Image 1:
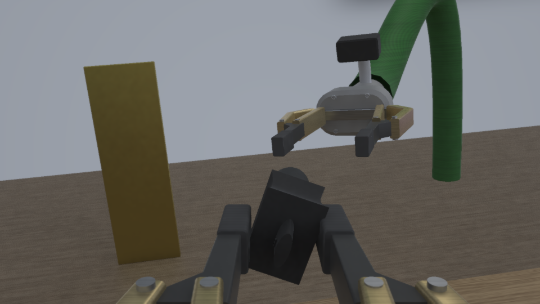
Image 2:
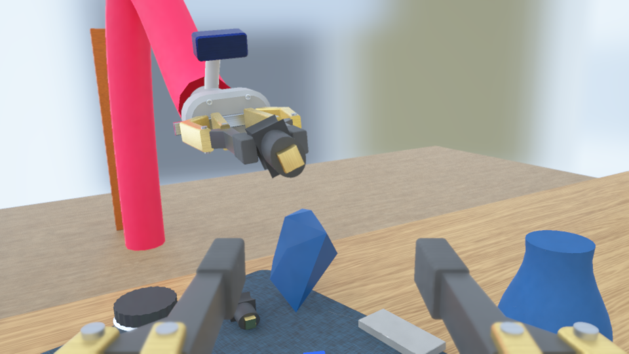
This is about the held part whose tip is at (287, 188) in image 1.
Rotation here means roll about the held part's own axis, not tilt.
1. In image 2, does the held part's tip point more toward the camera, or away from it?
toward
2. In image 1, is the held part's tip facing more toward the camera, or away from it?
away
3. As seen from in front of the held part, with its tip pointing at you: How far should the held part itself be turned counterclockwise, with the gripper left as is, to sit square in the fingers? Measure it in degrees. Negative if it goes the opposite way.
-18
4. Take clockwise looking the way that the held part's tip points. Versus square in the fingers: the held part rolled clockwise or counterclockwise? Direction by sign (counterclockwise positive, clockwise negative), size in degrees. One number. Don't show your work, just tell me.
-18
